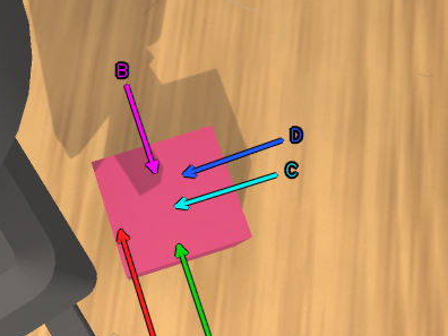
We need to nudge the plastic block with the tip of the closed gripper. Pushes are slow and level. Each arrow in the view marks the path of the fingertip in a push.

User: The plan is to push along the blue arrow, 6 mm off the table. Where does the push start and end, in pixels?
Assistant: From (281, 140) to (184, 174)

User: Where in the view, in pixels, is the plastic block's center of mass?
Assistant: (168, 207)

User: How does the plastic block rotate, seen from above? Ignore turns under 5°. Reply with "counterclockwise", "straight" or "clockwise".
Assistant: counterclockwise
